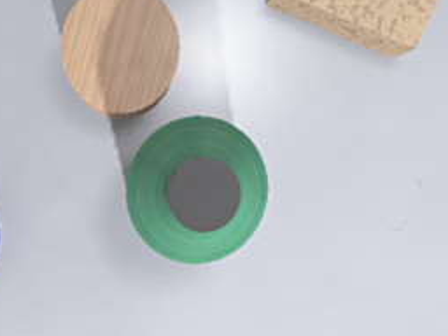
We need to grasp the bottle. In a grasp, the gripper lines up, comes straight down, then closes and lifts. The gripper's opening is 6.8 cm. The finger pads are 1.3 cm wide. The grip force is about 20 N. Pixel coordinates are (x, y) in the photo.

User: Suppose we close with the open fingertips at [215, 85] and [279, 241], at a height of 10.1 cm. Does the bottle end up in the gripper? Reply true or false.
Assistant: false
